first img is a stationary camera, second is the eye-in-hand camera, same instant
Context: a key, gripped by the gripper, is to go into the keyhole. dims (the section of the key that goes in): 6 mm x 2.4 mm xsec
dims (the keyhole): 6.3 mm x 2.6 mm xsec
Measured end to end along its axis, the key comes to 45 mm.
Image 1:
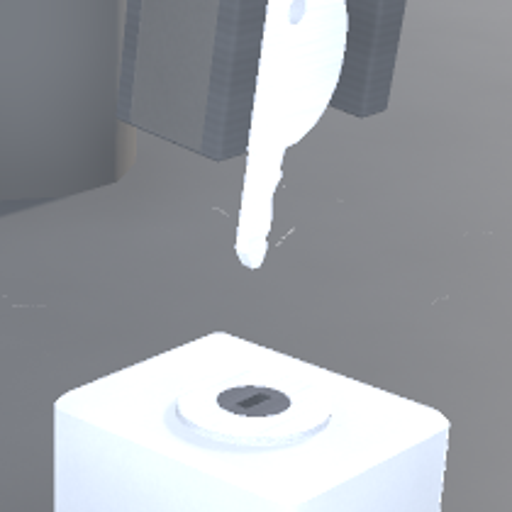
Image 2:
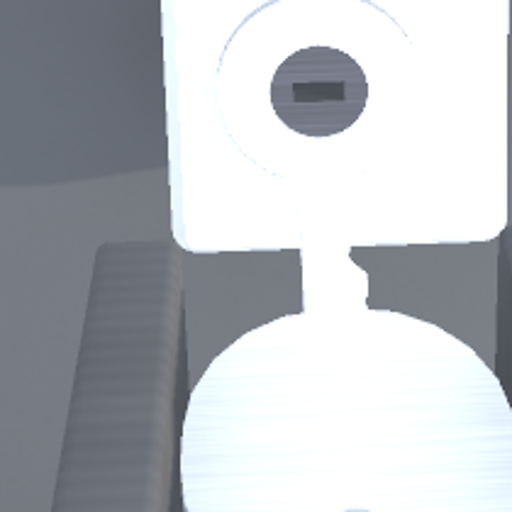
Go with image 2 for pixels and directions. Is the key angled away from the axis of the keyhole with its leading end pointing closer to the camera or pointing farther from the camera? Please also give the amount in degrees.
closer, 6°
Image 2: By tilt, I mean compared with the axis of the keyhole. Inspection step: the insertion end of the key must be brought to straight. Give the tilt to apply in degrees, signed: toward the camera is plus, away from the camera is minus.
-6°
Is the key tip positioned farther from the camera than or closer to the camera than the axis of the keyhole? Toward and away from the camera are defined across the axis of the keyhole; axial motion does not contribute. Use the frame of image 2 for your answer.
closer
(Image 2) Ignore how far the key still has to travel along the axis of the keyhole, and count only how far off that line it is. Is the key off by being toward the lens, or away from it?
Toward the lens, 2 mm.
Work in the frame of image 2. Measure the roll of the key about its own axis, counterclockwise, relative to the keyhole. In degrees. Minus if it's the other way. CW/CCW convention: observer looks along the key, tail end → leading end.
0
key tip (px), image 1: (251, 264)
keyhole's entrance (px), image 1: (253, 401)
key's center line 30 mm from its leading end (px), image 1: (278, 75)
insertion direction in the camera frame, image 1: [-0.02, 0.87, 0.50]
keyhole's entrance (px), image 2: (319, 91)
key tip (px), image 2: (327, 182)
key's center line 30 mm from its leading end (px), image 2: (348, 433)
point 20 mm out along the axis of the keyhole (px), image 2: (326, 186)
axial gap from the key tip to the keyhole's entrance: 22 mm
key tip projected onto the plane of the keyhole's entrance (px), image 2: (318, 76)
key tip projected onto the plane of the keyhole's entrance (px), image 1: (244, 397)
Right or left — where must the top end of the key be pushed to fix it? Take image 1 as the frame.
It must be pushed to the left.
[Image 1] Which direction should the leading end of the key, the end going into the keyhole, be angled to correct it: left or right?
right
